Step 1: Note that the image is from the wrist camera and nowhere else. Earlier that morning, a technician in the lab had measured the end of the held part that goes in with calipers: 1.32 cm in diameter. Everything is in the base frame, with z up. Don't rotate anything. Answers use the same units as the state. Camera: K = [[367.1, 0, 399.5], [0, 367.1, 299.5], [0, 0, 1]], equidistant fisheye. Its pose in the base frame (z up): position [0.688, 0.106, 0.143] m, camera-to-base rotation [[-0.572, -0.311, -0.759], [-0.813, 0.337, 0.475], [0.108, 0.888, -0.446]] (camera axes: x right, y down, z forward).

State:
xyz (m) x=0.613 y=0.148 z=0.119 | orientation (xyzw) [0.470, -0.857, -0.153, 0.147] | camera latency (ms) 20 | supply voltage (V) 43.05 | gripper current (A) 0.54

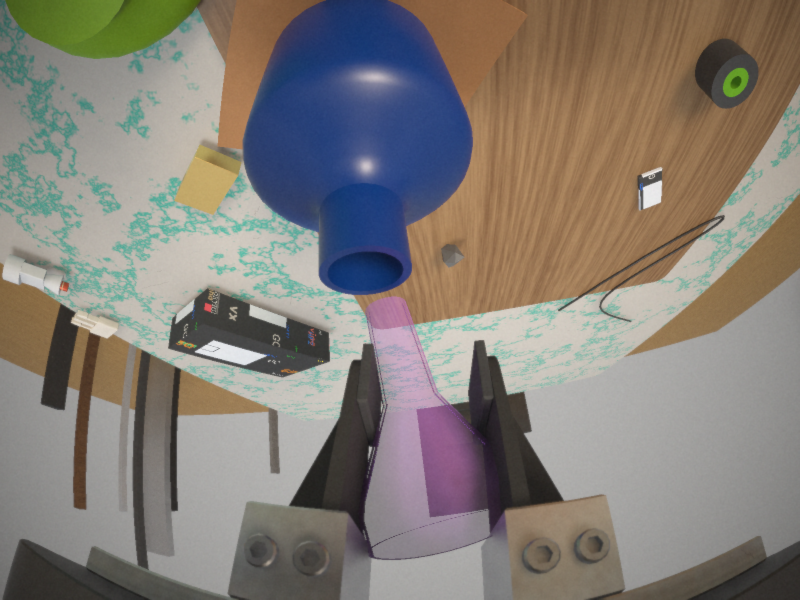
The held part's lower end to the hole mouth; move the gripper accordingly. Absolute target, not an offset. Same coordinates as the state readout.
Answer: x=0.625 y=0.144 z=0.116
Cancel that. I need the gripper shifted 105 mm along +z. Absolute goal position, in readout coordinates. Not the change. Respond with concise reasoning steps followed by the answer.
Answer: Now at x=0.613 y=0.148 z=0.119
Move by x=0.000 y=0.000 z=0.105
x: 0.613 + 0.000 = 0.613
y: 0.148 + 0.000 = 0.148
z: 0.119 + 0.105 = 0.224
=> x=0.613 y=0.148 z=0.224
